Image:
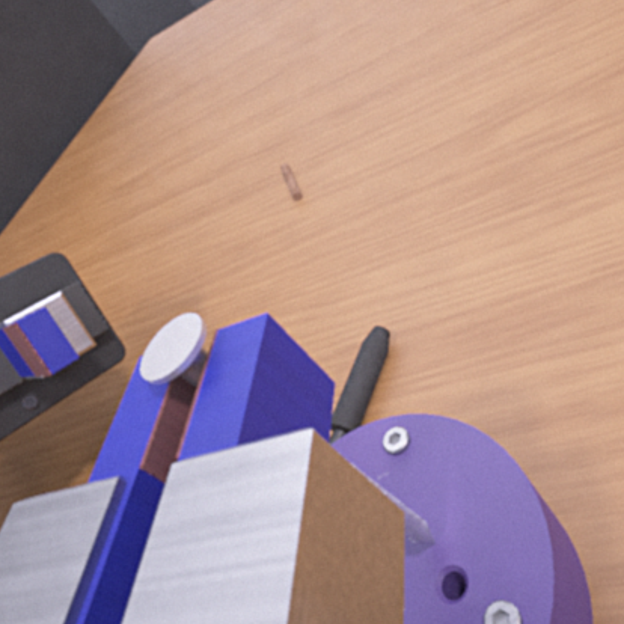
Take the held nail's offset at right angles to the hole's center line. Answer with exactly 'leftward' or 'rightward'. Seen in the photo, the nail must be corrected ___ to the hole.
rightward
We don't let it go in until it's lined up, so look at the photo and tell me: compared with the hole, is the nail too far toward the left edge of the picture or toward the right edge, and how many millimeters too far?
Toward the left edge, 3.0 mm
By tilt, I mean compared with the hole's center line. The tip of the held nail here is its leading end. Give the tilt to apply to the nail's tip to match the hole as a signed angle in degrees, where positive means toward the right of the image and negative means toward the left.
-3°
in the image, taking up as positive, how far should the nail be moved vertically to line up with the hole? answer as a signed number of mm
-8.4 mm
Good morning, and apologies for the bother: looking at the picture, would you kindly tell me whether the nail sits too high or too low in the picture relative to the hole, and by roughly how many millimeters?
Too high, by 8.4 mm
